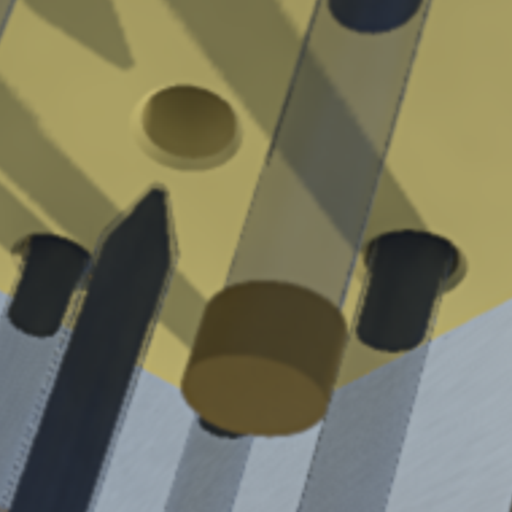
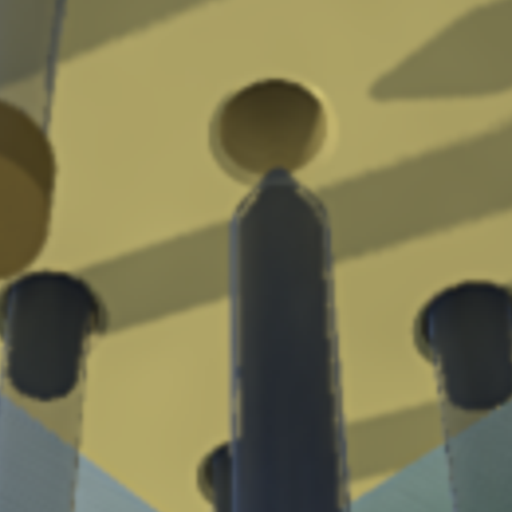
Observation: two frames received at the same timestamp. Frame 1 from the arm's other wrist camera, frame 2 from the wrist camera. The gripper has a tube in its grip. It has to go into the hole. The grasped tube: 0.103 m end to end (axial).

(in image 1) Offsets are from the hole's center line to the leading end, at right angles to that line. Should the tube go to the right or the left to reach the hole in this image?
The right

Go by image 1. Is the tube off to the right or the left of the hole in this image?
The left

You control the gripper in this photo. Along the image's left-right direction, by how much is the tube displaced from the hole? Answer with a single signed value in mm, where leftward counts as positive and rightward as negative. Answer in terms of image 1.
+1 mm
